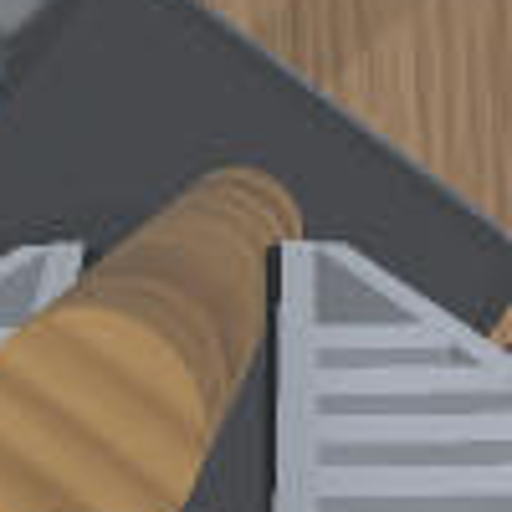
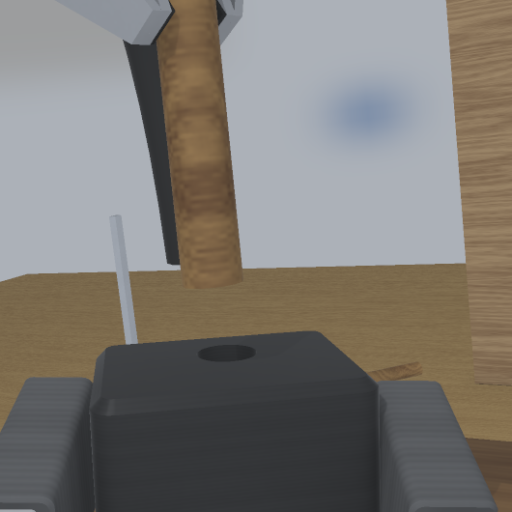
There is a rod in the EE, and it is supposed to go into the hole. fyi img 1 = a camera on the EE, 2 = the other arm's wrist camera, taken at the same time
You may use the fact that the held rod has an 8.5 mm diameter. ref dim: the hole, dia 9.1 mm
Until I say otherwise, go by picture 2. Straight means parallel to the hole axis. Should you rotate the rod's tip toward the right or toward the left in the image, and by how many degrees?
Toward the left, 3.6°
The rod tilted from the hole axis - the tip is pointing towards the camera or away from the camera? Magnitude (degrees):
1.5° towards
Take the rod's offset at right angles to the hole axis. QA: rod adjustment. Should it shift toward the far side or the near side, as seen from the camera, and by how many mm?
Far side, 8.5 mm
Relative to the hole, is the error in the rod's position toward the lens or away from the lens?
Toward the lens
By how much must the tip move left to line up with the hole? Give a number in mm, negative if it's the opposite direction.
-1.6
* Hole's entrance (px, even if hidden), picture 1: (154, 304)
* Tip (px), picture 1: (237, 234)
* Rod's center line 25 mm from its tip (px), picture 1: (203, 278)
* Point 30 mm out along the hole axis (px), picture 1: (84, 335)
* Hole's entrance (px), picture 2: (226, 352)
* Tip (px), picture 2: (212, 283)
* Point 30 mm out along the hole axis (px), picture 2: (219, 154)
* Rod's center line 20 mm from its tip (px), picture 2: (197, 137)
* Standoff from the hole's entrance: 12.4 mm
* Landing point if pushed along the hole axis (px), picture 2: (216, 370)
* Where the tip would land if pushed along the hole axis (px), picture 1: (255, 229)
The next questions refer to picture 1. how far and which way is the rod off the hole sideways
7.0 mm right
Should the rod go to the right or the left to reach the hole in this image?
The left
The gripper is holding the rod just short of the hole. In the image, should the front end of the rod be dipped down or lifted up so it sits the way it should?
down
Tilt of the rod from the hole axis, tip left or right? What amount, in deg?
1.5° left
